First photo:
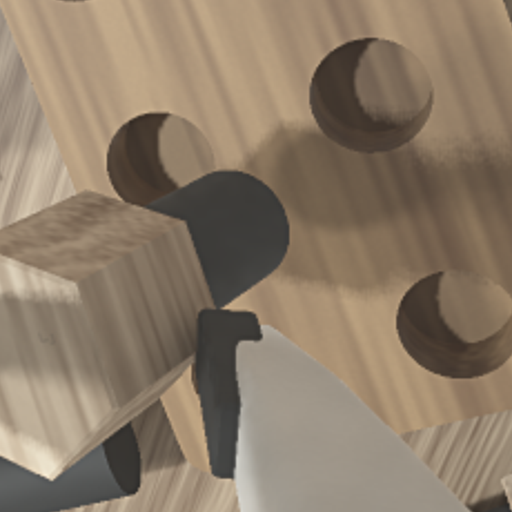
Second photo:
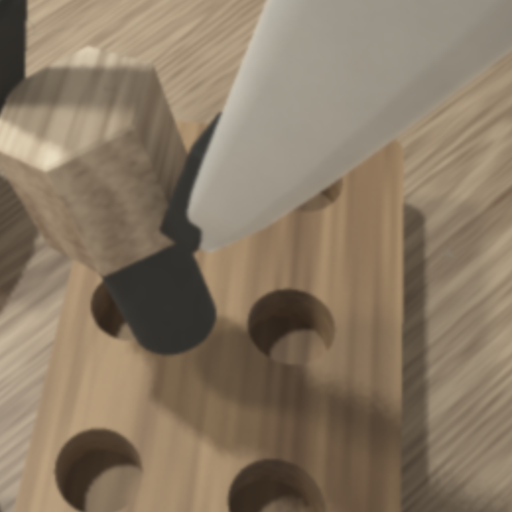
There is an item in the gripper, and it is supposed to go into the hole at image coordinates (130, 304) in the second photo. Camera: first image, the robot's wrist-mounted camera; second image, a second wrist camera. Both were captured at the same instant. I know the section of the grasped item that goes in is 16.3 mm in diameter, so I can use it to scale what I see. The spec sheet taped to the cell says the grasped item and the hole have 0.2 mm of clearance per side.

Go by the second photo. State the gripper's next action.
Swing the item's back end 13 degrees right and 10 degrees towards the camera, pivoting on its tip. Move the item 8 mm left and 11 mm away from the camera. Then guide it straight in.

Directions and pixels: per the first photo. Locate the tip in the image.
[233, 226]

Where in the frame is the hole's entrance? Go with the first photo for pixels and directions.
[160, 165]

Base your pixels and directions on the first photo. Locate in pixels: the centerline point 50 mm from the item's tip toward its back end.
[35, 347]

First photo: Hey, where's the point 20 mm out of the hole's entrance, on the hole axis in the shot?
[131, 202]

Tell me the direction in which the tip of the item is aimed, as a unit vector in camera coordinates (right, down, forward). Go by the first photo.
[0.60, -0.21, 0.77]

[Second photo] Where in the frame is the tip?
[173, 318]

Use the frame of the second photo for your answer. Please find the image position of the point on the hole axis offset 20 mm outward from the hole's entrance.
[122, 256]

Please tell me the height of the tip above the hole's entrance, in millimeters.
14 mm

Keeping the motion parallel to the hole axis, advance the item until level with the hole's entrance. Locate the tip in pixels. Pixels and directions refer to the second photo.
[175, 349]

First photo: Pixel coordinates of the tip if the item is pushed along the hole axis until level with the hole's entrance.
[247, 197]
